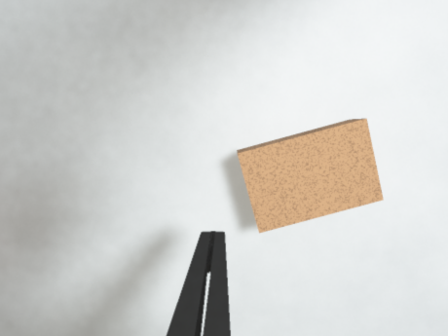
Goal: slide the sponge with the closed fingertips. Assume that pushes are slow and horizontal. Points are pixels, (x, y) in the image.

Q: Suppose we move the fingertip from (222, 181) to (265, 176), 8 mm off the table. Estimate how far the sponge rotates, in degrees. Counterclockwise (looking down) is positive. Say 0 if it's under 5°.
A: 0
